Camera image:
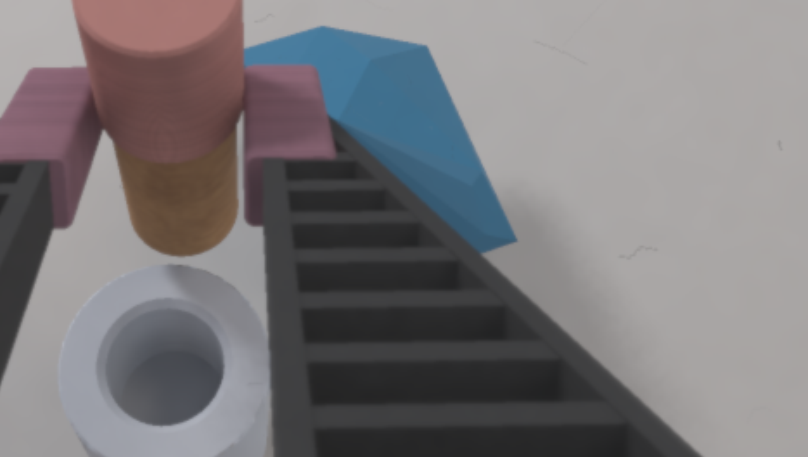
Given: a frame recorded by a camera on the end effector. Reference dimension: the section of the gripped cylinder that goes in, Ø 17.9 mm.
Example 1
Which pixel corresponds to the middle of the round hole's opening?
[164, 362]
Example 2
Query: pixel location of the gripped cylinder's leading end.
[184, 211]
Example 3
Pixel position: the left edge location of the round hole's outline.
[105, 374]
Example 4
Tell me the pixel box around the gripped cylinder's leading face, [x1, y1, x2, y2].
[142, 174, 226, 250]
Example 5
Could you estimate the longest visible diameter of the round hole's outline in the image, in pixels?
122
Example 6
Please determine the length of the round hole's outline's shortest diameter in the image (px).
115
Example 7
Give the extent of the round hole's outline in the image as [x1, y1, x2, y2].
[105, 305, 224, 423]
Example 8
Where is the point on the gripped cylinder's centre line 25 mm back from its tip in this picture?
[175, 134]
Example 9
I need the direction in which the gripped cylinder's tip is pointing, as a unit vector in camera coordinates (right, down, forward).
[-0.01, 0.55, 0.83]
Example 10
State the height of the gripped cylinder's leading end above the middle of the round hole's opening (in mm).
4
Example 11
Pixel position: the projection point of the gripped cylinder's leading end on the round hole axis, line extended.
[162, 353]
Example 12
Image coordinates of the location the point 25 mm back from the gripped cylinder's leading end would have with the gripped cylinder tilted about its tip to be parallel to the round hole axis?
[175, 134]
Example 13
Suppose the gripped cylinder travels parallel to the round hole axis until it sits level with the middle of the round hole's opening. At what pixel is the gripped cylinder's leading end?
[185, 222]
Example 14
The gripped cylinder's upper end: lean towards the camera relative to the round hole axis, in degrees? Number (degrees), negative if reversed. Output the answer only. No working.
0
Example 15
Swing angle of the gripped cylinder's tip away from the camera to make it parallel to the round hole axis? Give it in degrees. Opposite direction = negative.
0
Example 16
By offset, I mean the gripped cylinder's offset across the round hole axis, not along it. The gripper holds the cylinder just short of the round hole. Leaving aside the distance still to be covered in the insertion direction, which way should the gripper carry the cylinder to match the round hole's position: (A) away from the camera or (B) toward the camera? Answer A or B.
B
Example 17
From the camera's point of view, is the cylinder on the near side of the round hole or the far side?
The far side.
